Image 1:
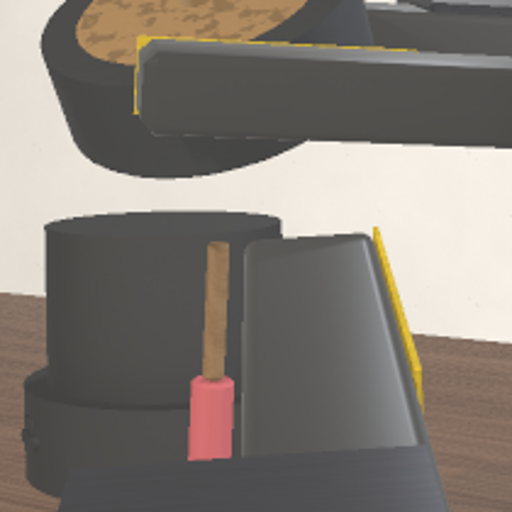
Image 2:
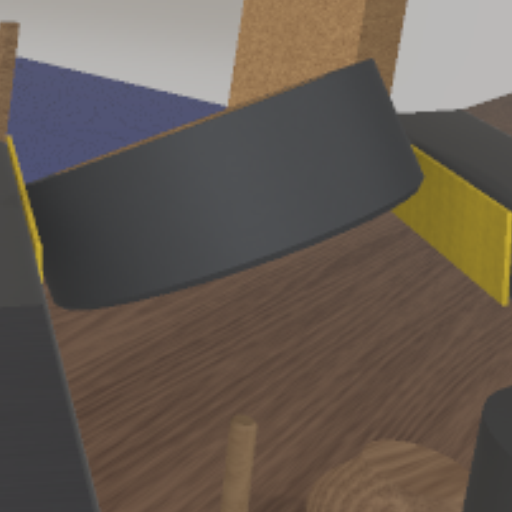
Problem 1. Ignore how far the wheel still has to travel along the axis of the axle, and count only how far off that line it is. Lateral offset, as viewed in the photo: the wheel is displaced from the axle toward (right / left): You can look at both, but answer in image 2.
Left
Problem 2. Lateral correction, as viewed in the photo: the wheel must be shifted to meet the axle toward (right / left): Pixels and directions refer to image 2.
Right
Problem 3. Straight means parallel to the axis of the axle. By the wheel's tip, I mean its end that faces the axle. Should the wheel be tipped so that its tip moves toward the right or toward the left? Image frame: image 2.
Its tip should move toward the left.
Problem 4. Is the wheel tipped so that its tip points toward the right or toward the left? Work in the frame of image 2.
Its tip points toward the right.
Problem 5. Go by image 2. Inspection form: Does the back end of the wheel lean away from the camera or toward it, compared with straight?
The back end leans 12.5° away from the camera.
